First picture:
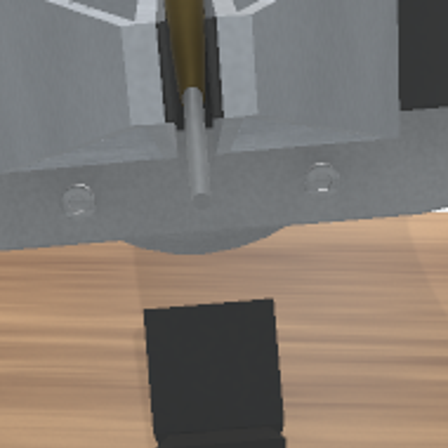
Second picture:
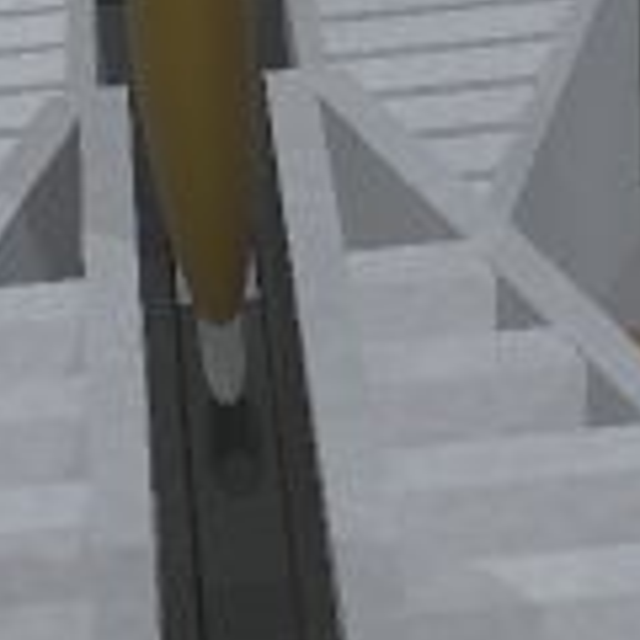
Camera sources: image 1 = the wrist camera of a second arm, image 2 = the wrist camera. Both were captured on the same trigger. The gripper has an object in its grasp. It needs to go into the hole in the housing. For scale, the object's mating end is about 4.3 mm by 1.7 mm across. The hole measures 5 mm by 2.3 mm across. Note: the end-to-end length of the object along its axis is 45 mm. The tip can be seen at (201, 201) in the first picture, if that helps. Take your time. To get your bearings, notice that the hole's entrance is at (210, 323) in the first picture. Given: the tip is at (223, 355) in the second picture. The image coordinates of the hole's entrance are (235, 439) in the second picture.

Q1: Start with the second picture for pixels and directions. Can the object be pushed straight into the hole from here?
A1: Yes. It's lined up and straight, so push it straight in.
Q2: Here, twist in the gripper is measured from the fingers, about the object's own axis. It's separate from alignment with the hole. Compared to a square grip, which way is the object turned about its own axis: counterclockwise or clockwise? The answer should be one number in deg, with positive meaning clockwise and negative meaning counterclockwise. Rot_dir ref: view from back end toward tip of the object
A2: 0
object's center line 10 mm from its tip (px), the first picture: (191, 89)
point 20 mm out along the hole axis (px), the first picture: (191, 98)
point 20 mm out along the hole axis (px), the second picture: (218, 269)
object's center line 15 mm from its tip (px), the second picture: (209, 208)
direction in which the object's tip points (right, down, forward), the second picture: [0.03, 0.36, 0.93]
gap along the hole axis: 10.8 mm
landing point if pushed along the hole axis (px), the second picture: (231, 439)
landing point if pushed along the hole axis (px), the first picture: (211, 323)
